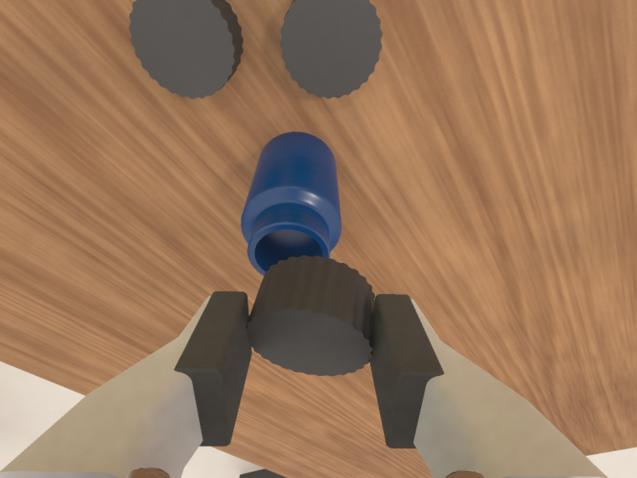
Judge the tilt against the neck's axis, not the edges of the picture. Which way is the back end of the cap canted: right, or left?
It's canted left.
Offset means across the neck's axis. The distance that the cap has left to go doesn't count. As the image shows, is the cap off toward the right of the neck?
Yes
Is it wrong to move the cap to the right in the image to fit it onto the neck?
Yes
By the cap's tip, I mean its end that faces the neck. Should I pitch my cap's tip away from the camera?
Yes.
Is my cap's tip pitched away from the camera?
No.
